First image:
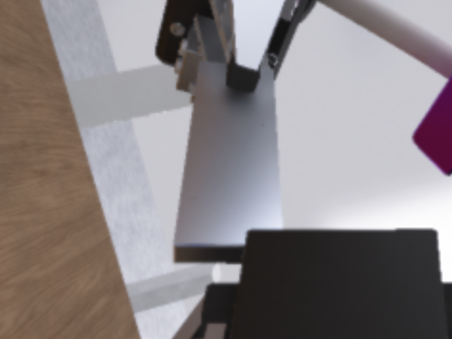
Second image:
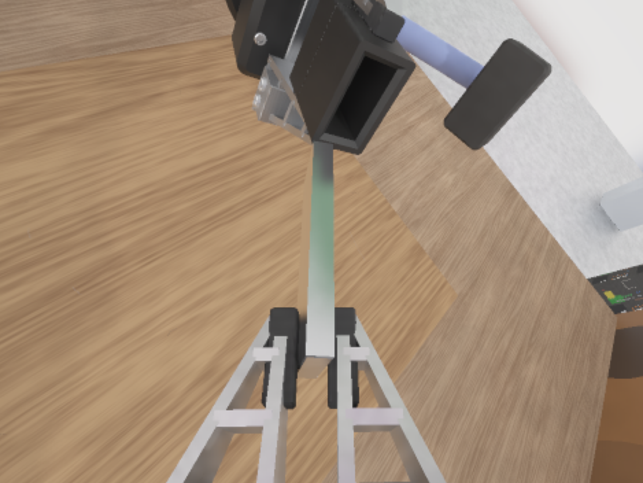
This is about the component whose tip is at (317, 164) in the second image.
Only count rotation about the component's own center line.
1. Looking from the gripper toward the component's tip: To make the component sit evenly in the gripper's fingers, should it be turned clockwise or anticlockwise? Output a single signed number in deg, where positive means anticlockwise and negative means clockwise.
12
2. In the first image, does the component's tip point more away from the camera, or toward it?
toward
